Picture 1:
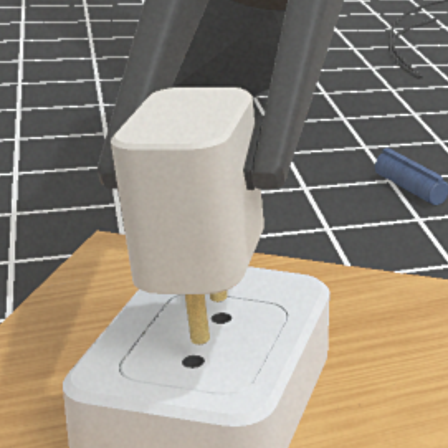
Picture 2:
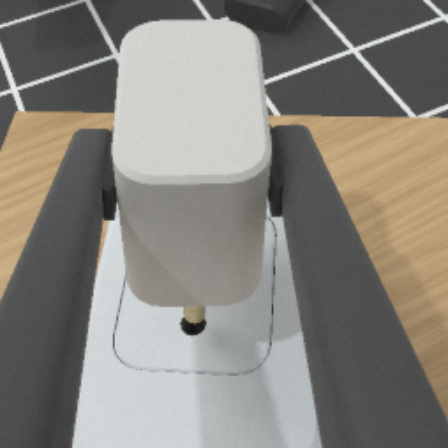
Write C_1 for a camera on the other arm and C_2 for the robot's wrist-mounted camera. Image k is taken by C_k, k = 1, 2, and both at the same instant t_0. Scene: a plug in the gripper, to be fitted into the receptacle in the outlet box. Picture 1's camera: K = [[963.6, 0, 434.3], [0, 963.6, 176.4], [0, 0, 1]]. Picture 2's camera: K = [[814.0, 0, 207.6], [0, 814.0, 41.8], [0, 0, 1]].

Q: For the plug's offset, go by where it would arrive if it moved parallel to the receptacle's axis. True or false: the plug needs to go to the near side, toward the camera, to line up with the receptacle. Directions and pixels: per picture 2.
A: False
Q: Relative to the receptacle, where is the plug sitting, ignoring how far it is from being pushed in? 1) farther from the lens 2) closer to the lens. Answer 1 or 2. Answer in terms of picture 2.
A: 2
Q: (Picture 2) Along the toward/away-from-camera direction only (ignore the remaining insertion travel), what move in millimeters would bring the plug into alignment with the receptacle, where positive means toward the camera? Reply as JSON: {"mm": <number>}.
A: {"mm": -0.9}
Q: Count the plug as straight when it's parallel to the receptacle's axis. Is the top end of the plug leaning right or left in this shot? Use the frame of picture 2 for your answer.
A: Right.
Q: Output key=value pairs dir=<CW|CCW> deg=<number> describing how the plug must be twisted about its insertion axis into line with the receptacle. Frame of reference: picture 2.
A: dir=CW deg=7
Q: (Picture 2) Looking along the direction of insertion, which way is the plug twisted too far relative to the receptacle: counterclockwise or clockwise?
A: counterclockwise
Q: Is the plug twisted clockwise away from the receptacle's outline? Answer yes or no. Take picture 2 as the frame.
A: No
